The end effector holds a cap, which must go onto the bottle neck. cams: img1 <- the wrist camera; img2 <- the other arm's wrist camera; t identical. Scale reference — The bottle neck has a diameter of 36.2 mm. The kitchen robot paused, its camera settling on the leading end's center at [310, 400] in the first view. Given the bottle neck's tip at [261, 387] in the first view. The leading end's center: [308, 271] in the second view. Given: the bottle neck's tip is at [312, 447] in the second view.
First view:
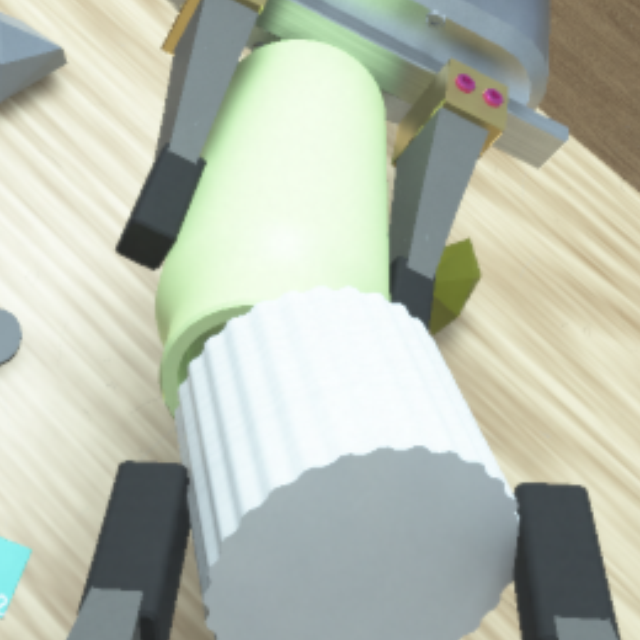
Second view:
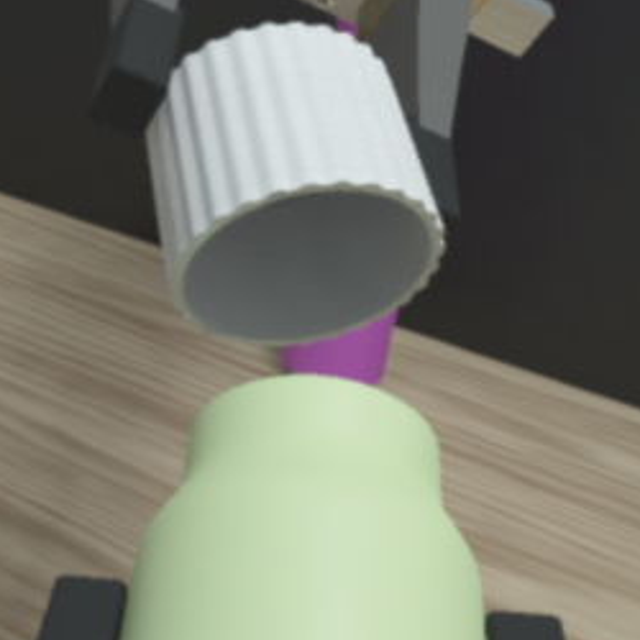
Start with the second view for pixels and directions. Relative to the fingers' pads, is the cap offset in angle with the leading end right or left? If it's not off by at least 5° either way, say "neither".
Right
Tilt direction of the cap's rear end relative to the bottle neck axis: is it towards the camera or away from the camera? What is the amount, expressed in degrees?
Towards, 7°
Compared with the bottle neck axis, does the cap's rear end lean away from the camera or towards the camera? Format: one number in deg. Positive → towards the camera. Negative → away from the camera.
7
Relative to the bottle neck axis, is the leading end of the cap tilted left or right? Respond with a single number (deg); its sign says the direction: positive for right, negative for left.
15
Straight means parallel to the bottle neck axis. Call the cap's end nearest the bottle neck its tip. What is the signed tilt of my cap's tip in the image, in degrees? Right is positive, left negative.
15°
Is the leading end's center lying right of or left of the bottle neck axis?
Left
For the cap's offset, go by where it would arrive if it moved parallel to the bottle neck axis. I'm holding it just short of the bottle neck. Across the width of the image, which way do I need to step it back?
To the right.
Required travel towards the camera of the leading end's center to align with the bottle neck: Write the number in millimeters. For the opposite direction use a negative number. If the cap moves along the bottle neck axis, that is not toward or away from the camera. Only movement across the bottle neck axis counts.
-17
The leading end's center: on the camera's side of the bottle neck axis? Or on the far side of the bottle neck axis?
Camera's side
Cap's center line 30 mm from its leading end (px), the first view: [364, 563]
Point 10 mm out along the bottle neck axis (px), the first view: [255, 428]
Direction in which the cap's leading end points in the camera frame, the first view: [-0.21, -0.39, 0.90]
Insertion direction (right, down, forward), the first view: [0.07, -0.38, 0.92]
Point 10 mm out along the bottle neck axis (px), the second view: [315, 390]
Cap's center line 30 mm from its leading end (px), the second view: [271, 123]
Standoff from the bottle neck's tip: 19 mm
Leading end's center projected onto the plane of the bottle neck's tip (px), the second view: [301, 376]
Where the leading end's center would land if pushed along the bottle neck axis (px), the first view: [317, 323]
